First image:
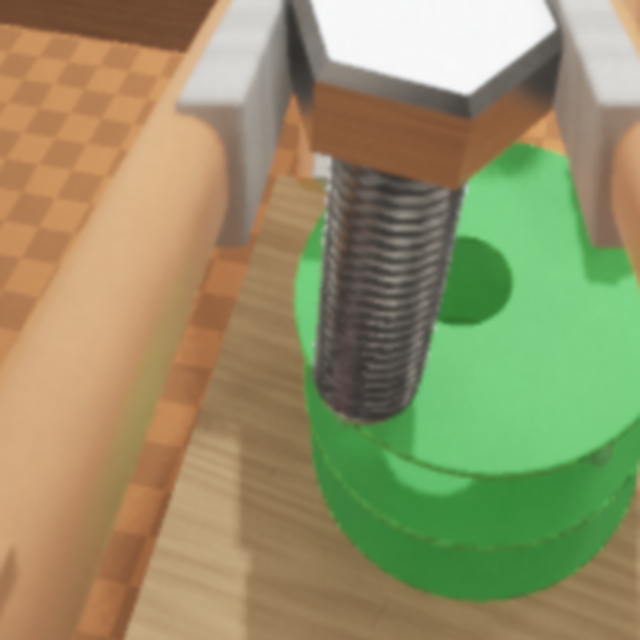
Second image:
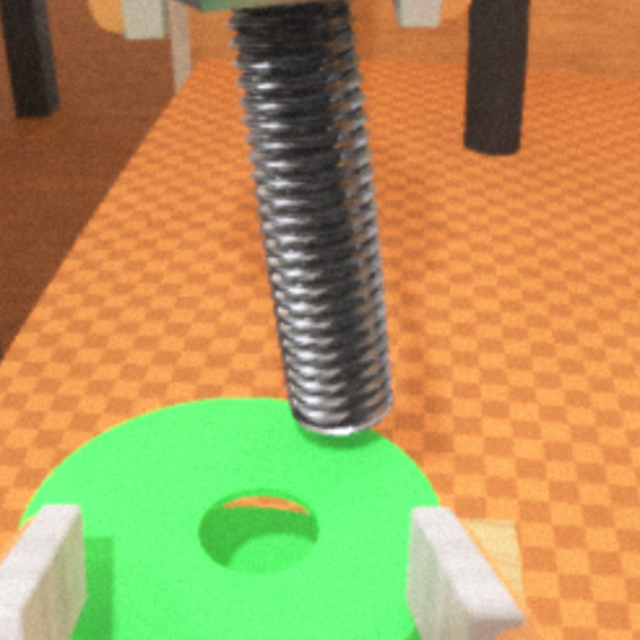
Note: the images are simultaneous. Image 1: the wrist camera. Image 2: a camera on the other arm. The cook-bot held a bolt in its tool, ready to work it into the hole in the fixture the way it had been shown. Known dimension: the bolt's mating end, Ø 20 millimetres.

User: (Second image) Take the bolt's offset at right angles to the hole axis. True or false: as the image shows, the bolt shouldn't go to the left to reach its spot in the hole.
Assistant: False

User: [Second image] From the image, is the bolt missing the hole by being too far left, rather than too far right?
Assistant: No

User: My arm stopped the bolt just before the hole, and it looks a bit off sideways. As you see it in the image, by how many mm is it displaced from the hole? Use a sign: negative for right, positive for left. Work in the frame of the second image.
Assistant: -15.3 mm

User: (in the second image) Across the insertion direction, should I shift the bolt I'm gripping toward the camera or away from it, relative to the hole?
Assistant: I should shift it toward the camera.

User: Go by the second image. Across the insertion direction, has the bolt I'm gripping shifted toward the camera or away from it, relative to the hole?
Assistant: It has shifted away from the camera.

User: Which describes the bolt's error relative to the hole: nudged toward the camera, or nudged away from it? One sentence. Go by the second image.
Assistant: It's nudged away from the camera.

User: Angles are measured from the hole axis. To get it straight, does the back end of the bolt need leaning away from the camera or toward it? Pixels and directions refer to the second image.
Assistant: Toward the camera

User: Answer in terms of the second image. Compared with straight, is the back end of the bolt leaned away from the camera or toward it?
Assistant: Away from the camera

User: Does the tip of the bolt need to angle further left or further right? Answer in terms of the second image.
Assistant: Further left

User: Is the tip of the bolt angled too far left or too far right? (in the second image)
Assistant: Too far right
